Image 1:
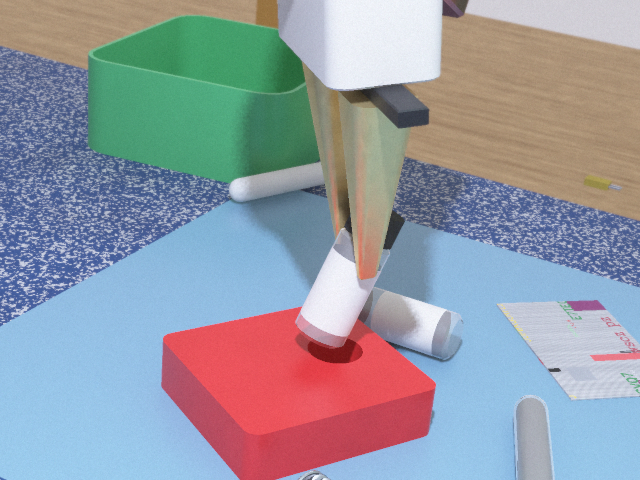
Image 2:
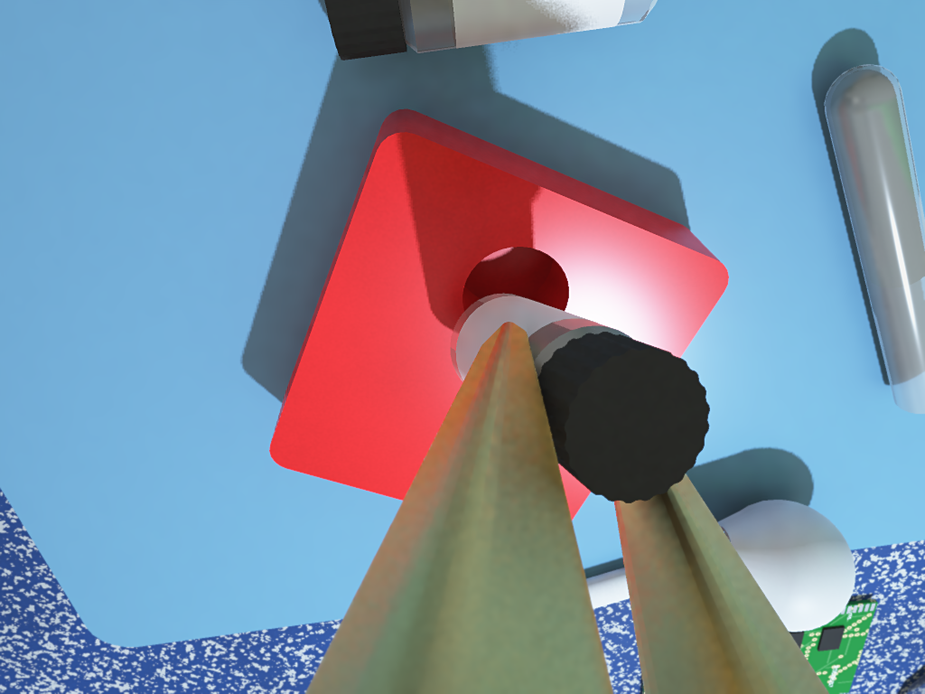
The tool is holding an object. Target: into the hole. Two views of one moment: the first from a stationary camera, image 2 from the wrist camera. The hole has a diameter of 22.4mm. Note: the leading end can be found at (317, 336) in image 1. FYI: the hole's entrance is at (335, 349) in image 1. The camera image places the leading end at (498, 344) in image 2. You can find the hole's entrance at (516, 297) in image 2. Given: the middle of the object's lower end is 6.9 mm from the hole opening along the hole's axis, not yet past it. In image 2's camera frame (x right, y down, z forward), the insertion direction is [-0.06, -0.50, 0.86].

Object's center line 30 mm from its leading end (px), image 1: (350, 271)
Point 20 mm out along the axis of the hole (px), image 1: (339, 305)
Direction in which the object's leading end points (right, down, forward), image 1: [-0.43, 0.87, 0.24]
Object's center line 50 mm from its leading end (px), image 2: (612, 411)
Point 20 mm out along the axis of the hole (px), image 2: (530, 344)
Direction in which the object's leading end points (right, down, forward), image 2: [-0.26, -0.18, 0.95]
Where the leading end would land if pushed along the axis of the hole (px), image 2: (494, 328)
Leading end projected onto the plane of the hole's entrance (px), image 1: (316, 352)
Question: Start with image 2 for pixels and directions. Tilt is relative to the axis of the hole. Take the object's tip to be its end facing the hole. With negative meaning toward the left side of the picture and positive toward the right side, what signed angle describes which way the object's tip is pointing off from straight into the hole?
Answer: -15.8°
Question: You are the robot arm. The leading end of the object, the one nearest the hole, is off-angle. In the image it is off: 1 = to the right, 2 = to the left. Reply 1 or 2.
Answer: 2
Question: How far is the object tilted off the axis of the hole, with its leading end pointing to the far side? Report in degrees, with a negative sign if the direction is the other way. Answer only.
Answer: 15.3
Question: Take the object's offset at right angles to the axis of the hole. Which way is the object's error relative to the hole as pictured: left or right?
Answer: Left
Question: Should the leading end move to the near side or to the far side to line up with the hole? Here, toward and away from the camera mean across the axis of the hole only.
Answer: Near side
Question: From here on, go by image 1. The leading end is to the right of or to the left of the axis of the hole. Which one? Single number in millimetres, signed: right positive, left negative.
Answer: -7
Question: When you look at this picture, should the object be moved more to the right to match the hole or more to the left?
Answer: right
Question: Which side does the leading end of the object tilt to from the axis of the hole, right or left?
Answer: Left
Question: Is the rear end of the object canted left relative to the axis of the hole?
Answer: No
